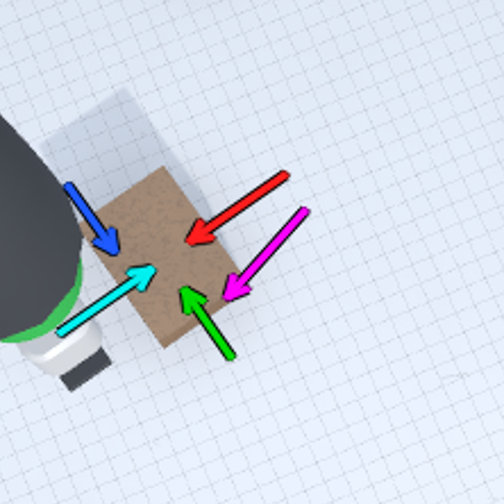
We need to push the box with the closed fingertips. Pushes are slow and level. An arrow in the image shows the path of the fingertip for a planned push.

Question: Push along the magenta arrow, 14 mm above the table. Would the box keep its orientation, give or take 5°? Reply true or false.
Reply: false
